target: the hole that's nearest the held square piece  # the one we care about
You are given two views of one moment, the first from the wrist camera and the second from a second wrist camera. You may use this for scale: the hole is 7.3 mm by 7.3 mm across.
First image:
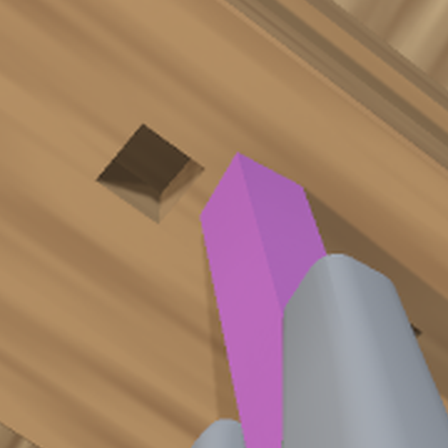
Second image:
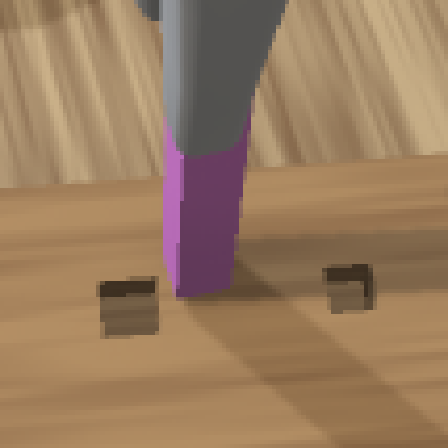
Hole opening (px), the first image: (150, 174)
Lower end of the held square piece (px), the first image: (251, 201)
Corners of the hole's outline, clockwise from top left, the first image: (142, 123), (206, 169), (158, 224), (95, 180)
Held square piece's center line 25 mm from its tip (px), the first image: (278, 301)
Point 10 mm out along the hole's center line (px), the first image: (145, 222)
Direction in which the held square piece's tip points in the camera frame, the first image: [-0.13, -0.42, 0.90]
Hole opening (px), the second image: (129, 307)
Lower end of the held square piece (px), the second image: (196, 269)
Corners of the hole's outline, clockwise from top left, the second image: (98, 281), (156, 277), (161, 333), (102, 338)
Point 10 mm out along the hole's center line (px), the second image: (130, 281)
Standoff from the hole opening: 0.7 mm
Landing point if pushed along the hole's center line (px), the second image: (196, 271)
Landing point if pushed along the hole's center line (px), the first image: (251, 197)

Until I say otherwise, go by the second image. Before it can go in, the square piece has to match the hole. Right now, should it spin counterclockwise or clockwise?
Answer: clockwise

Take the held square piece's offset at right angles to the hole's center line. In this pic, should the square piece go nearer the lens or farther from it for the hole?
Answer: Nearer

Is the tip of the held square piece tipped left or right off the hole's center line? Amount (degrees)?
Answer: Right, 1°

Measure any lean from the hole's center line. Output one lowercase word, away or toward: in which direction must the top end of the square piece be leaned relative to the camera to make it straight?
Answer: toward

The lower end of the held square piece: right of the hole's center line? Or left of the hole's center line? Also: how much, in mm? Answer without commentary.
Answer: Right, 7.9 mm

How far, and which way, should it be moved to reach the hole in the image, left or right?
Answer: 7.9 mm left

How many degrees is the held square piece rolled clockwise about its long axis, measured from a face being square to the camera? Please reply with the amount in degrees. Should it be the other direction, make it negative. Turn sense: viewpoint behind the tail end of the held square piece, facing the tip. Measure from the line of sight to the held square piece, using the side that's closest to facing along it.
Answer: -19

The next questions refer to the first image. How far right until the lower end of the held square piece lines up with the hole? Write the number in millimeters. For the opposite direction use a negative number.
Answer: -9.5

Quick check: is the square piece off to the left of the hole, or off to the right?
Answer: It's off to the right.
